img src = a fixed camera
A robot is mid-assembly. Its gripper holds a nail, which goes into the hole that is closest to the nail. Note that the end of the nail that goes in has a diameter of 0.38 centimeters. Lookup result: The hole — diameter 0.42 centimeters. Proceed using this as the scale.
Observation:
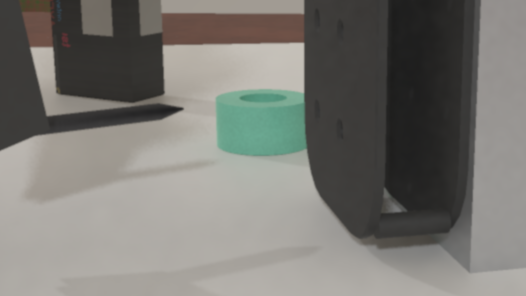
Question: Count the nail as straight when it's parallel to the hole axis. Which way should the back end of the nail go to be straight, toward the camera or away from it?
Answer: Away from the camera, by 19°.

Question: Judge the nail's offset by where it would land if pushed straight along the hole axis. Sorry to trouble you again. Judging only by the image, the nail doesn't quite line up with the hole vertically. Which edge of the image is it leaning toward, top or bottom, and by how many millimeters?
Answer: Top, 2 mm

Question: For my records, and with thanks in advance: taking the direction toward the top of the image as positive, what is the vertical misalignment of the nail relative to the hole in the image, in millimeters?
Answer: +2 mm

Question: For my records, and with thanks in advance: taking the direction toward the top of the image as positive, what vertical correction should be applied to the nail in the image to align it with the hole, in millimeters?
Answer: -2 mm

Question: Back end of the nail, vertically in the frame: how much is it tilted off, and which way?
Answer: 4°, down

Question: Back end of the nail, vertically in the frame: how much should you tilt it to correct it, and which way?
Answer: 4°, up

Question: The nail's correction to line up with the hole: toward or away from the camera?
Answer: Toward
